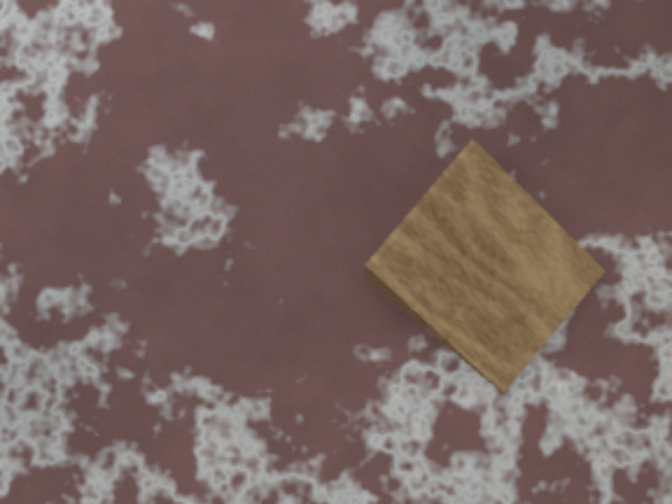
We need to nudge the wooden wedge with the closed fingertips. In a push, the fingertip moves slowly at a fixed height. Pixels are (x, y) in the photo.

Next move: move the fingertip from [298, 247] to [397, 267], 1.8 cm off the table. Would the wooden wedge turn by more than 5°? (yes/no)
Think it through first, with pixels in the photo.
In the photo, it goes mostly right.
The center of mass is at [467, 254]. Projected to the push's height, it's at [469, 250].
The push's line passes below the center of mass.
Pushing right, below the center of mass, turns it counterclockwise.
Answer: yes
